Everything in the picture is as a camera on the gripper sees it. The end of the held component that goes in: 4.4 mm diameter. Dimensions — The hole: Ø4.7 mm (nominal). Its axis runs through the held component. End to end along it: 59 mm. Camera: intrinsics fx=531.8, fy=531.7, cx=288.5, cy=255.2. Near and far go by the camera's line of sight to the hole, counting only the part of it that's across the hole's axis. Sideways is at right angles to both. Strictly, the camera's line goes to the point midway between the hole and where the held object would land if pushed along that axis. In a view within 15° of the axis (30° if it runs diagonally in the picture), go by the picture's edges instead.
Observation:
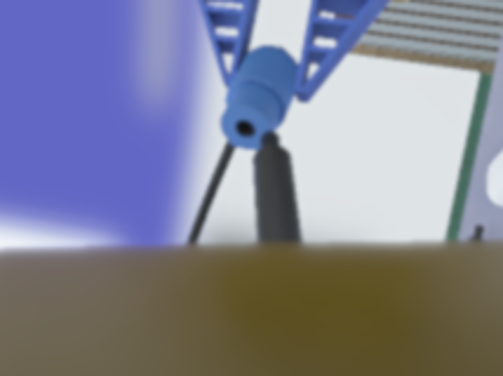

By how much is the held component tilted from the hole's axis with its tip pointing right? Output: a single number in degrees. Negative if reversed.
-17

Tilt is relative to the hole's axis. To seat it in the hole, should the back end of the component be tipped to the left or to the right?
left
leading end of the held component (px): [270, 138]
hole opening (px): [245, 128]
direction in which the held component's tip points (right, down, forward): [-0.08, -0.76, 0.64]
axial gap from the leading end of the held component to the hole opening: 1.6 mm
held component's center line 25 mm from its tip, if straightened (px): [236, 219]
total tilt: 18 degrees
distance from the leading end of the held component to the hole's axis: 6.0 mm
